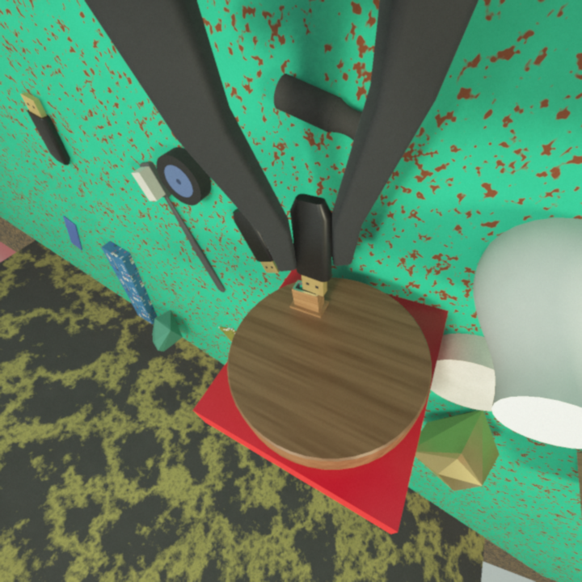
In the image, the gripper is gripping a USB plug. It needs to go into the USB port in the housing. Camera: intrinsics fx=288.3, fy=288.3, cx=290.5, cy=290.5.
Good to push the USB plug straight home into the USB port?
Not yet. Twist the USB plug 3° counterclockwise, as seen from its tail end. Shift the USB plug 3.7 mm left and 2.1 mm away from the camera. Then slide it straight in.

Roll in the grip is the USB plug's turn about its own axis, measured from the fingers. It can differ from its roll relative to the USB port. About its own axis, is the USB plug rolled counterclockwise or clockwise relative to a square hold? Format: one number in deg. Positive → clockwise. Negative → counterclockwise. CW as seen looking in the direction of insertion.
32

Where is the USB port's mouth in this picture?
[307, 288]

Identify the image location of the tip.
[314, 290]

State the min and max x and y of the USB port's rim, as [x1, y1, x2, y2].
[294, 281, 320, 294]

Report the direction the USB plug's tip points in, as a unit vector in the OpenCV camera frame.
[0.09, 0.66, 0.75]

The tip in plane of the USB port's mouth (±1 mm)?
Yes

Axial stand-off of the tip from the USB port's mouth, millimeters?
0.3 mm

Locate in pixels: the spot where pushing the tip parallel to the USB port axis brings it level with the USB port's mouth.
[314, 290]

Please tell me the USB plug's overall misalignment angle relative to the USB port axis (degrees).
2°
